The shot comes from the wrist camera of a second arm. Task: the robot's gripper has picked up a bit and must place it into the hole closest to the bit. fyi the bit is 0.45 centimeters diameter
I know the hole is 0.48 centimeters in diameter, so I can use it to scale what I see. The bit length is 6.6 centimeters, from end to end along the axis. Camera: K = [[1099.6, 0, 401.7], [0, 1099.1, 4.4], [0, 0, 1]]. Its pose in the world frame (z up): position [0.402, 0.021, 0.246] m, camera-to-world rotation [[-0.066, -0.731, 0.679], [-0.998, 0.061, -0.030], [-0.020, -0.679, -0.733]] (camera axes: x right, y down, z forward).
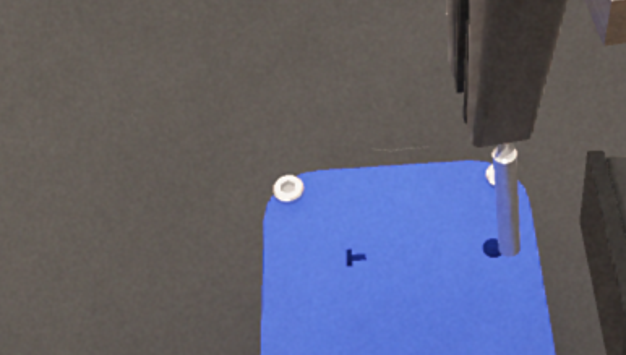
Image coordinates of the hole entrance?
(493, 248)
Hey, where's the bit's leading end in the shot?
(509, 249)
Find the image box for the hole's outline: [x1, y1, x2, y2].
[482, 238, 504, 258]
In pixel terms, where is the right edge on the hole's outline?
(504, 249)
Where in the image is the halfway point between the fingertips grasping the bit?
(489, 101)
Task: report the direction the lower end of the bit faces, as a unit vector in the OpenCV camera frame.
[0.10, 0.75, 0.66]
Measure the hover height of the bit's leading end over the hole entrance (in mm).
10
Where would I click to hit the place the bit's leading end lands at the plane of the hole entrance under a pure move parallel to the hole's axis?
(507, 274)
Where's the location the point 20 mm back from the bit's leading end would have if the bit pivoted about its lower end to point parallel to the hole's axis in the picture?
(515, 194)
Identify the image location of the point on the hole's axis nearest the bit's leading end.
(495, 221)
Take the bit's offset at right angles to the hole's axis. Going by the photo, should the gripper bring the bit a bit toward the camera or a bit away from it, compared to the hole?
A bit away from the camera, 6 mm.
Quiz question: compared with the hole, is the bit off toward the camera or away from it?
Toward it
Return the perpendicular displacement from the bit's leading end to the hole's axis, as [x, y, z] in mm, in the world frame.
[6.5, 2.1, 0.0]
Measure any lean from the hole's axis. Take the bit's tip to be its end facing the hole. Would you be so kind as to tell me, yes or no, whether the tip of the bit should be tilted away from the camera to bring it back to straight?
Yes
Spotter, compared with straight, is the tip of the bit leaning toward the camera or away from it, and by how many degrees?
Toward the camera, 5°
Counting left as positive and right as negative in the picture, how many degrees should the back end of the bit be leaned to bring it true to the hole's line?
-5°
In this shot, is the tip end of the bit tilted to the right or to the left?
It's tilted to the right.
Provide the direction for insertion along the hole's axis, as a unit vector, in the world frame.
[0.00, 0.00, -1.00]
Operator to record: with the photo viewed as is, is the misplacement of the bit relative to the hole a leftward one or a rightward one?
Rightward
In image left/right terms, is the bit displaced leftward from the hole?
No
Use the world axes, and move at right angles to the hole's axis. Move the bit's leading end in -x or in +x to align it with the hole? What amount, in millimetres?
7 mm +x
